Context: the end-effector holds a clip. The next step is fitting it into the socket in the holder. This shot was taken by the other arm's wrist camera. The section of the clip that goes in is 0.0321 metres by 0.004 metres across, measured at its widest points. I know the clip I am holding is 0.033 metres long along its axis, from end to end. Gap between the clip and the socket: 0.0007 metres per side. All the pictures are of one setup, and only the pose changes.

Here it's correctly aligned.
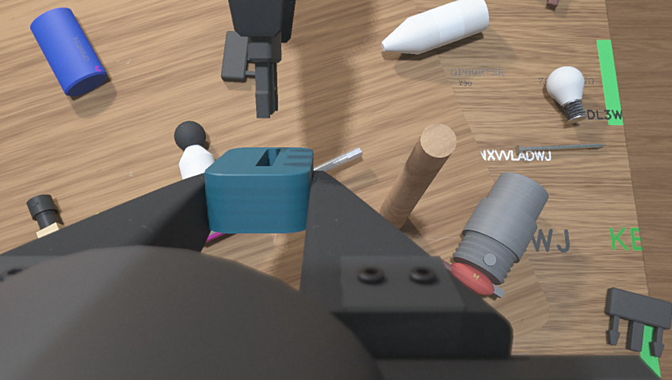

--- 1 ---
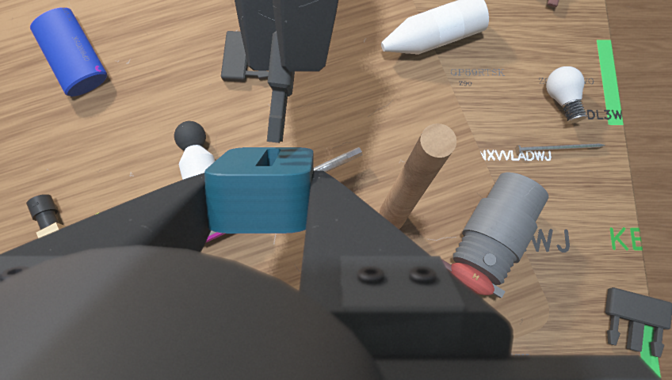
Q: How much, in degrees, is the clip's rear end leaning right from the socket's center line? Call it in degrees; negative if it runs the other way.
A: 8
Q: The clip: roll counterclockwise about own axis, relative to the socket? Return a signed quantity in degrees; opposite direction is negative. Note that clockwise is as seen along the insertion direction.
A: 2
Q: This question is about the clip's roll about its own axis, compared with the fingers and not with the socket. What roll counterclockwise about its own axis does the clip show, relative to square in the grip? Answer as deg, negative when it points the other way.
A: -21

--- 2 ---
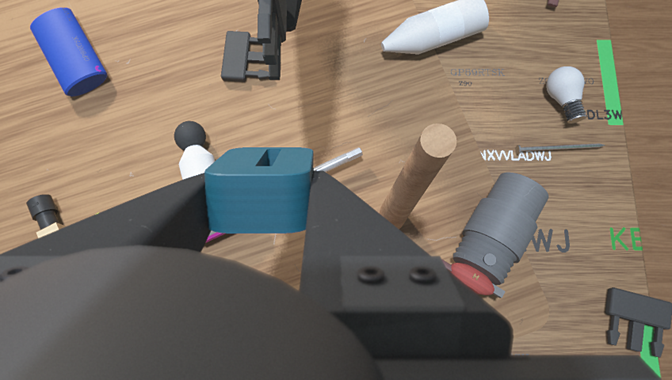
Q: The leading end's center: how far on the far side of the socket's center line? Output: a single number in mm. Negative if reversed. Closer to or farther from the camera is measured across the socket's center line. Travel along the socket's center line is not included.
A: 5.8
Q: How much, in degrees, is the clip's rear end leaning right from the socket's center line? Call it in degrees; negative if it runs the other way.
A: 3
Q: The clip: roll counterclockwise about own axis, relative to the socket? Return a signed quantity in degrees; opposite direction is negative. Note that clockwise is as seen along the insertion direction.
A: -1

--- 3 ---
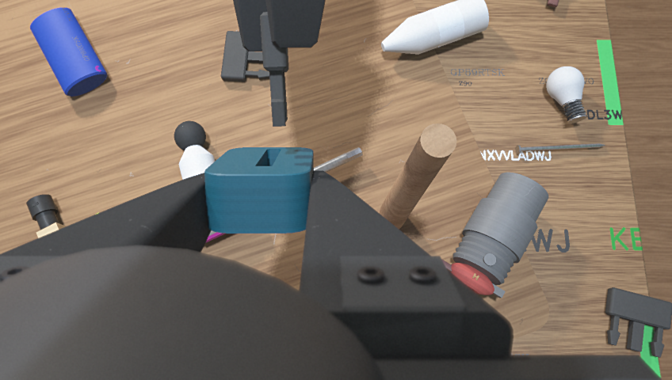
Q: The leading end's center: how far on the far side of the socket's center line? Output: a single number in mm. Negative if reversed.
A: -0.5
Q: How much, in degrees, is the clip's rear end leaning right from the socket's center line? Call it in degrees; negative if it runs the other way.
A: -2
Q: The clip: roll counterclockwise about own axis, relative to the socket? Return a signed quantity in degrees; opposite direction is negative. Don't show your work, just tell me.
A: 3
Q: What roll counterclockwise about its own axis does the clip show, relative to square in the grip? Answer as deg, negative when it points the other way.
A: -18

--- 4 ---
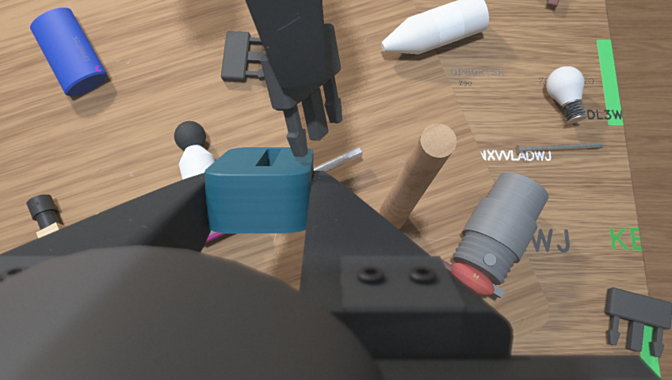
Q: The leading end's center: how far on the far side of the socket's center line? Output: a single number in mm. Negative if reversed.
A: -1.5
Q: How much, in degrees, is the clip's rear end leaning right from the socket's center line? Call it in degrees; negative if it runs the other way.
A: -11
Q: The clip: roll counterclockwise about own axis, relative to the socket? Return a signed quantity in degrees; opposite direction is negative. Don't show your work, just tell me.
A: -29
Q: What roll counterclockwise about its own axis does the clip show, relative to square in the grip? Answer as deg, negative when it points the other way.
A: -29
